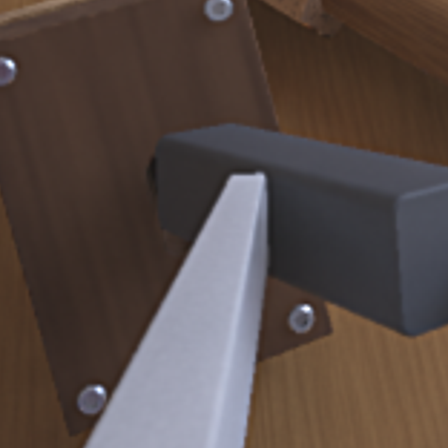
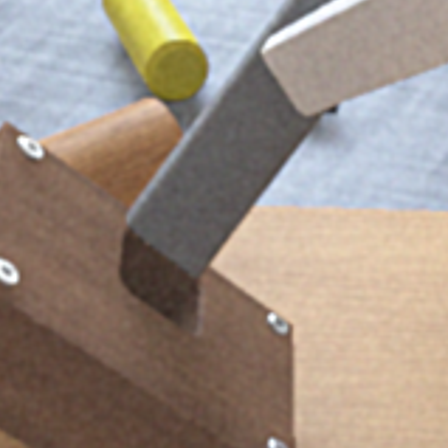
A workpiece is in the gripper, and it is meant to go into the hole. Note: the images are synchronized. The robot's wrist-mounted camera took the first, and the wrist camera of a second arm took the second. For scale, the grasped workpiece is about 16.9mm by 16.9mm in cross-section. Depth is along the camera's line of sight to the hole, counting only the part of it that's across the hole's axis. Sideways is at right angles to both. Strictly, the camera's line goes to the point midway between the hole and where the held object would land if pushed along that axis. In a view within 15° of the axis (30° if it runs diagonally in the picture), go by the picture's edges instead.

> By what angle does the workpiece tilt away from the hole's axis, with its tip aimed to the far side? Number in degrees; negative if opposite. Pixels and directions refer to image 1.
0

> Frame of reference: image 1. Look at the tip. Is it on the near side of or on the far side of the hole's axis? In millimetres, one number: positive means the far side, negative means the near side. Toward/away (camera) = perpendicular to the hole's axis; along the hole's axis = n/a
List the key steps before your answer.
Image 1: tip at [200, 175], hole at [206, 192]
Image 2: tip at [162, 246], hole at [163, 281]
Let g be the gap along the axis, d the offset away from image 1's camera, and s the offset to the right in image 1
s ≈ -0.3 mm
In image 1 it looks -3.1 mm out along the axis: 0.3 g + 0.96 d = -3.1
In image 2 it looks 4.6 mm out along the axis: 0.87 g + 0.18 d + 0.45 s = 4.6
Solving: g = 6.5 mm, d = -5.3 mm
=> -5.3

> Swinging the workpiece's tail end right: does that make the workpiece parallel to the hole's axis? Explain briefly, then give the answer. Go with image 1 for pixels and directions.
Tip at [200, 175]
50 mm back along its center line: [352, 223]
If it were straight, that would be at [227, 279]
The difference has a component of 137.2 px right
At about 7.39 px/mm, that's 137.2 / 7.39 = 18.6 mm
Its tail end leans asin(18.6 / 50) = 22° that way, so its tip points left
=> No

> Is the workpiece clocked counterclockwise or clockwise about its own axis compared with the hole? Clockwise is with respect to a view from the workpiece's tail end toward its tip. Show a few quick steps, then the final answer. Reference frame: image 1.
Across its tip, its midline runs from [197, 131] to [202, 220]
Matched to the hole, that would run from [188, 133] to [211, 217]
So it's rolled about 13° clockwise
=> Clockwise

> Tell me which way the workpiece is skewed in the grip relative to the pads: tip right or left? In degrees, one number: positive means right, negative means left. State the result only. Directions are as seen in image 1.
-34
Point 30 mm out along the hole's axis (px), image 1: [221, 247]
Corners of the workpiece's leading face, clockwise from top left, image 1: [156, 138], [237, 124], [242, 211], [160, 230]
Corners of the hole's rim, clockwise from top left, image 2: [127, 226], [202, 279], [199, 338], [120, 284]
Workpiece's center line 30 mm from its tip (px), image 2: [257, 119]
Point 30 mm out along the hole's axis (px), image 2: [263, 183]
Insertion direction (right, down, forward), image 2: [-0.69, 0.52, 0.51]
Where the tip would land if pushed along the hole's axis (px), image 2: [141, 267]
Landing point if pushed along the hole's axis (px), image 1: [197, 166]
